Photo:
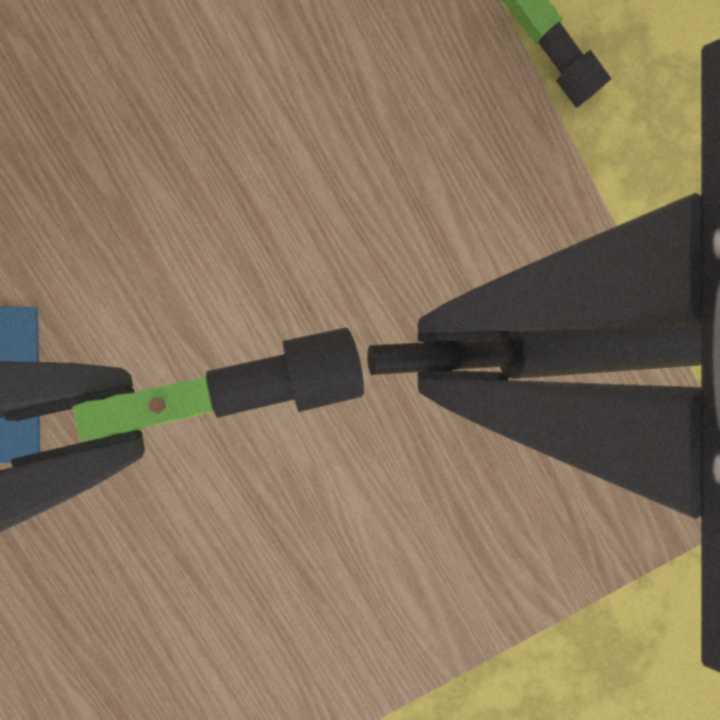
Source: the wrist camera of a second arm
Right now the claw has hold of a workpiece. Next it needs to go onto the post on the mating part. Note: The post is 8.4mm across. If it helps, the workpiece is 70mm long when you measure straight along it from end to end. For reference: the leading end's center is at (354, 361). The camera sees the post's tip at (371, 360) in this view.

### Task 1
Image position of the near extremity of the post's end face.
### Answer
(375, 359)

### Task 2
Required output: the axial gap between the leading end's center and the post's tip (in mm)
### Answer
4 mm

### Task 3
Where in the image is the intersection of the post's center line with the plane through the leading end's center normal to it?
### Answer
(355, 360)

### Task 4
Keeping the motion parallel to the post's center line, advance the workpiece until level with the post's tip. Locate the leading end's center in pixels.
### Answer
(369, 361)

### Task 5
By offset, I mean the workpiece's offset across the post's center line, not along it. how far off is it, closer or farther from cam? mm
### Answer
farther, 2 mm

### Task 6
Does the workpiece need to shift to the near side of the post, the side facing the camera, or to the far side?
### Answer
near

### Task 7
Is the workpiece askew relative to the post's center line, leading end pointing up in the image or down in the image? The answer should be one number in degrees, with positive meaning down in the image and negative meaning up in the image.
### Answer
-9

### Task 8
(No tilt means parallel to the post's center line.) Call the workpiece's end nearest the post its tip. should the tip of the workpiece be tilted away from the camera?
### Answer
yes

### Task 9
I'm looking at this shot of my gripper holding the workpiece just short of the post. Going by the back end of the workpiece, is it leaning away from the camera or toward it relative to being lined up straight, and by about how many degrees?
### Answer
Away from the camera, 4°

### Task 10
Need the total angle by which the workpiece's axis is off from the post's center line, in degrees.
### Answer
10 degrees
